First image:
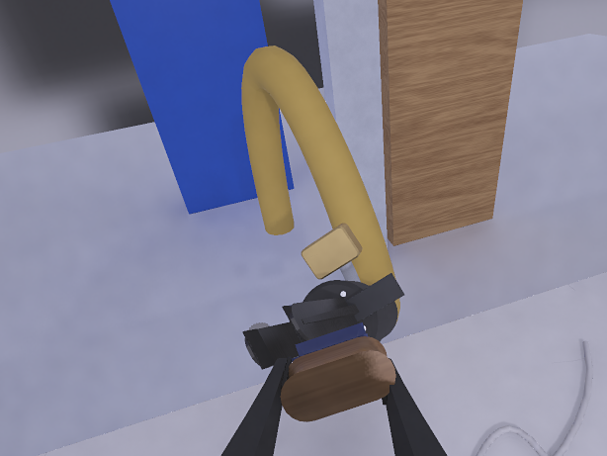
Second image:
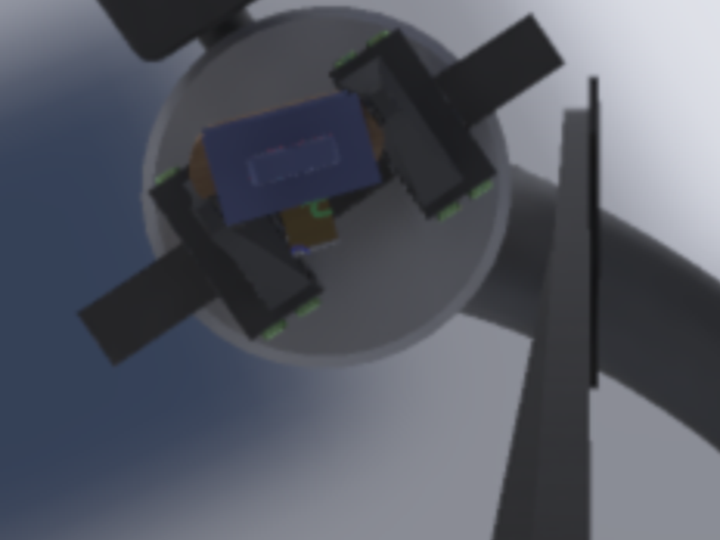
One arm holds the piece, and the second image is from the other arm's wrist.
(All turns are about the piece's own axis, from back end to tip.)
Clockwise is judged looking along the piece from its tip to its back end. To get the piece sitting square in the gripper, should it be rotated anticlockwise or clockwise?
anticlockwise
